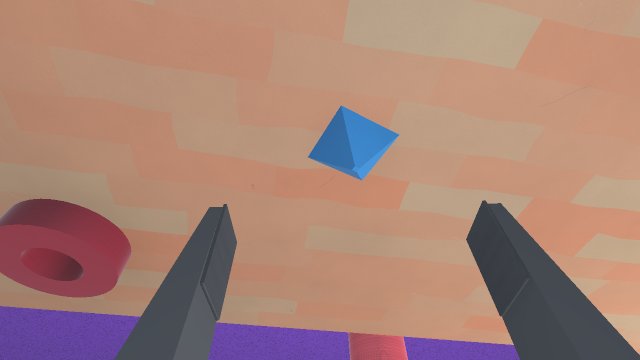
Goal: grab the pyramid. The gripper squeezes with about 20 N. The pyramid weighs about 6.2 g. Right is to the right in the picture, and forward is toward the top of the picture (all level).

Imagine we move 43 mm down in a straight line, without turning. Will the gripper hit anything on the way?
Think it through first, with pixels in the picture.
Path of the gripper's tip: [353, 222] to [344, 144]
Height above the table: 65 mm to 22 mm
Nothing is in the way.
Answer: No
